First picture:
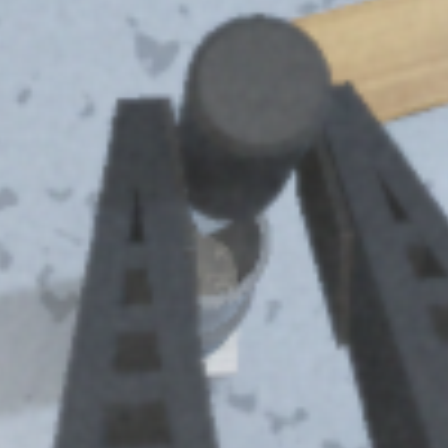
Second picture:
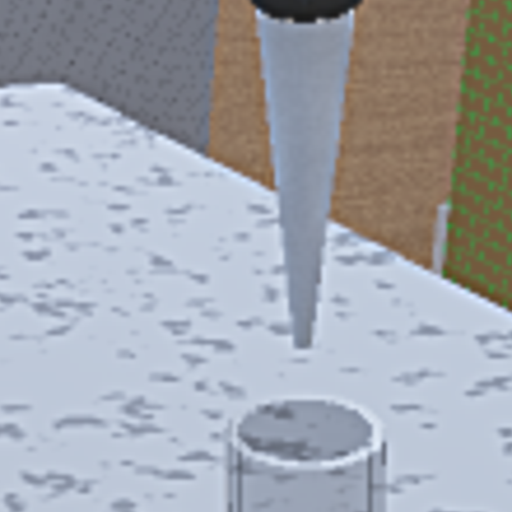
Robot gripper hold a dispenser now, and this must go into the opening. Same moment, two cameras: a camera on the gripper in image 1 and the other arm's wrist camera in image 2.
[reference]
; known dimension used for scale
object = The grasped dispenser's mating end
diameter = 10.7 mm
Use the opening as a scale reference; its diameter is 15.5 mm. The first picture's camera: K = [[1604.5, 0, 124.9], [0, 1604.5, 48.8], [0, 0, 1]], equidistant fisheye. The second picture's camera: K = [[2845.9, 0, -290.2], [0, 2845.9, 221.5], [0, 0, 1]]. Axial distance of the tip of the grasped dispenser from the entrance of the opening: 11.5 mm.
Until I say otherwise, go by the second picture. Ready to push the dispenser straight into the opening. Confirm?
Yes. It's lined up and straight, so guide it straight in.
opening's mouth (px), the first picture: [205, 240]
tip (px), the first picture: [205, 226]
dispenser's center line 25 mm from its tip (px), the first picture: [218, 193]
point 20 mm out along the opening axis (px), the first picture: [215, 216]
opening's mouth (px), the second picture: [305, 430]
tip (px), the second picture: [302, 345]
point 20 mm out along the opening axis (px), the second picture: [307, 276]
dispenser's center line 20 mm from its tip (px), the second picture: [304, 187]
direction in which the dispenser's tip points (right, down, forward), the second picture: [0.08, 0.91, 0.41]
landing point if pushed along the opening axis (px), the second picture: [302, 432]
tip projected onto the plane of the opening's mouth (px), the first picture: [200, 239]
